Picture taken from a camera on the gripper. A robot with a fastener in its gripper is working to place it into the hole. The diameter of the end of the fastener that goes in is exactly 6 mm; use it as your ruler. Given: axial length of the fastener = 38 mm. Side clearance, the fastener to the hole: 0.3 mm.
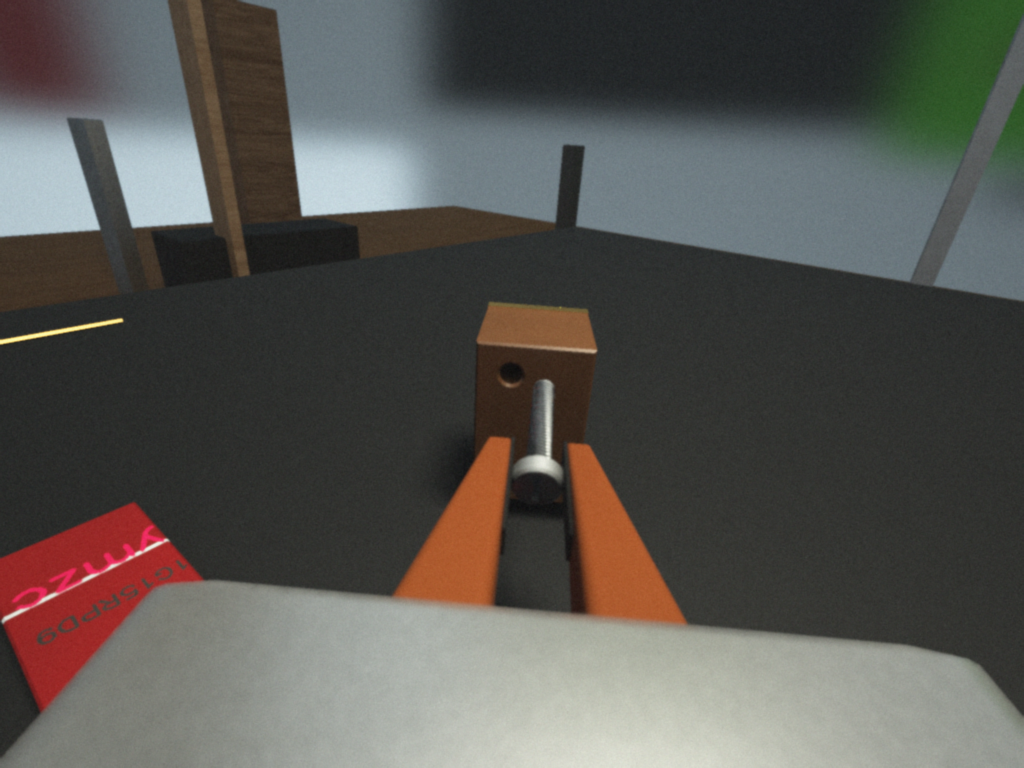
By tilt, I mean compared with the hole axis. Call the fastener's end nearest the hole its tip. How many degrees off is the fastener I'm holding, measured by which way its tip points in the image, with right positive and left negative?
2°

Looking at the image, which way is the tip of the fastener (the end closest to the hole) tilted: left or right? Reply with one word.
right

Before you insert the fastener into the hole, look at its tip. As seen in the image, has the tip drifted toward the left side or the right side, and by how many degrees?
The right side, 2 degrees

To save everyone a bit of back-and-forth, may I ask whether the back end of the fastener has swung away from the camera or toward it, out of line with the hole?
Away

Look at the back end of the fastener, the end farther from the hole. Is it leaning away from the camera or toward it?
Away

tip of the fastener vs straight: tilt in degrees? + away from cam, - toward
-9°

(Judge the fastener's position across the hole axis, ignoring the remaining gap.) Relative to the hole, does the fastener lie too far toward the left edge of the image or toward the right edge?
It lies too far toward the right edge.

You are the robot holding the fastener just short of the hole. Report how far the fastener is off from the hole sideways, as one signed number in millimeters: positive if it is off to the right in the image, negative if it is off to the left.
+9.7 mm

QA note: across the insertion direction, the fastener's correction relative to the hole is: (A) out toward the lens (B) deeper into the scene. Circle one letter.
B

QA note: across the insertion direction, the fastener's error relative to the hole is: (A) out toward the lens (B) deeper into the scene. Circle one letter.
A

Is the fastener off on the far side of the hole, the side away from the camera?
No
